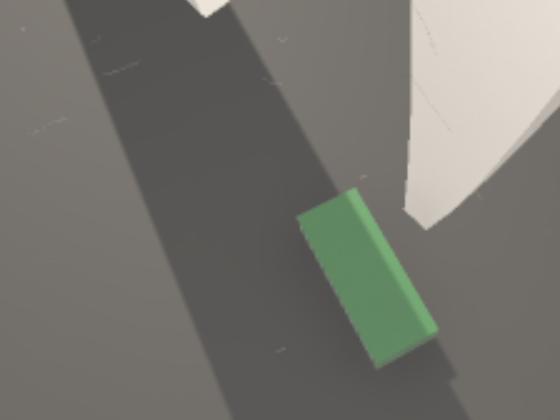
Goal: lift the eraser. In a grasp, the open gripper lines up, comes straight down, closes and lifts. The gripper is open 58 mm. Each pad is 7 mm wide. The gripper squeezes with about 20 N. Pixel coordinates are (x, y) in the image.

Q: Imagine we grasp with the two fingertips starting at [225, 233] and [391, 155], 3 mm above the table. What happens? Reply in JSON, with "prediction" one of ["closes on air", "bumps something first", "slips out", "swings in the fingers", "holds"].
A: {"prediction": "closes on air"}
